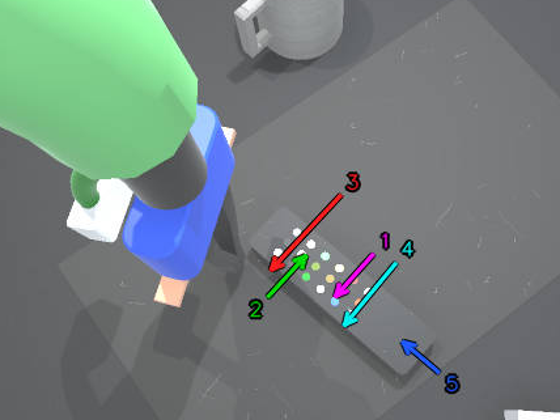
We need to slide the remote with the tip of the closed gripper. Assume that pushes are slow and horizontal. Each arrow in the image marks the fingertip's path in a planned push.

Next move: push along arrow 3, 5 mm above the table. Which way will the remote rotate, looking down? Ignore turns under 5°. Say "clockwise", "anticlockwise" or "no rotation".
anticlockwise
